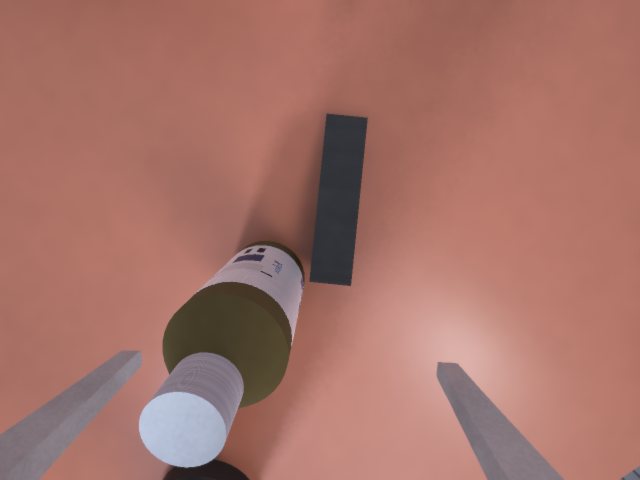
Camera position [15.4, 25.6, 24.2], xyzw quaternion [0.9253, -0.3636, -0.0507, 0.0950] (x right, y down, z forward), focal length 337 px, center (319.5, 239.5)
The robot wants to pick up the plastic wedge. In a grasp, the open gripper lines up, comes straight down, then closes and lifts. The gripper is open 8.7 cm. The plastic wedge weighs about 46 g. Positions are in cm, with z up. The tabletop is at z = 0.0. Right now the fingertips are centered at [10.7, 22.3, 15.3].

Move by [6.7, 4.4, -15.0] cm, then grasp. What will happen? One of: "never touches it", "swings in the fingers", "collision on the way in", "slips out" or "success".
success
